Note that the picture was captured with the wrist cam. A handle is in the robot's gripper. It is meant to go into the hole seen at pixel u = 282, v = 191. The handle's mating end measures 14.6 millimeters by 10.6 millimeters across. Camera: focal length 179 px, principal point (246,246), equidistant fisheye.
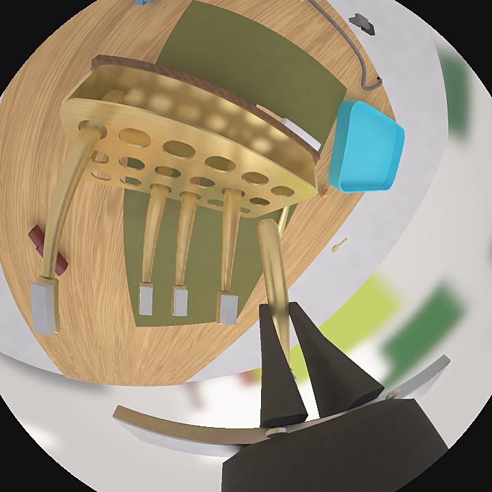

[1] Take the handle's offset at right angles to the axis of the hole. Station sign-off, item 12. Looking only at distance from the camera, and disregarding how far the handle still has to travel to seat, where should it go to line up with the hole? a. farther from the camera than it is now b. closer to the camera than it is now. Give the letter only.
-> a

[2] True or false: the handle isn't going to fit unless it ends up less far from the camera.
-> False

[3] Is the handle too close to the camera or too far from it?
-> Too close

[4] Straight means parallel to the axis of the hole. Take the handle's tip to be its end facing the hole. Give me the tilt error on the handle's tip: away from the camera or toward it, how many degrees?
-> Toward the camera, 7°

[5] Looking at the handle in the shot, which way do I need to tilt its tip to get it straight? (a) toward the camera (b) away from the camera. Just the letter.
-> b

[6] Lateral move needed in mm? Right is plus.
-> 12 mm

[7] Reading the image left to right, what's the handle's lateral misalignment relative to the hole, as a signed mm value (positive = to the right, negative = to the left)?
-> -12 mm

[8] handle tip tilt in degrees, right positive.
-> -11
